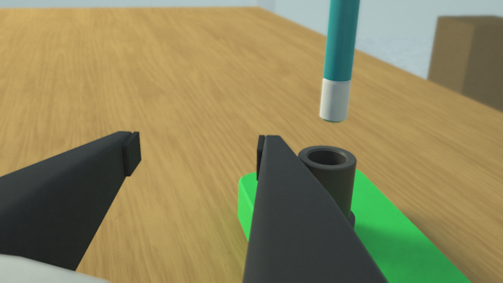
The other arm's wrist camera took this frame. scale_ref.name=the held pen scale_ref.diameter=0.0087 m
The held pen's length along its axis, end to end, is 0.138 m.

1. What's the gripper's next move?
It's lined up and straight, so guide it straight in.

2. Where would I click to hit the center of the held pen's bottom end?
(332, 119)

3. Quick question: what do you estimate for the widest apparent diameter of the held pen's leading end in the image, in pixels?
21

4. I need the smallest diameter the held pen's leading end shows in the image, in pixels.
7

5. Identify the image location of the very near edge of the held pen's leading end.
(332, 122)

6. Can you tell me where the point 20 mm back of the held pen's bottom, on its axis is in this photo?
(339, 57)

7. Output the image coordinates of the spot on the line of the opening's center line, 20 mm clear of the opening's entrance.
(332, 98)

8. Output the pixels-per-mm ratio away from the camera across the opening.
1.2

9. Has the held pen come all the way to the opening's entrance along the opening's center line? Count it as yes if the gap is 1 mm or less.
no

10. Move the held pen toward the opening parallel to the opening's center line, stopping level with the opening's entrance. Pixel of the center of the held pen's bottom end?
(329, 157)
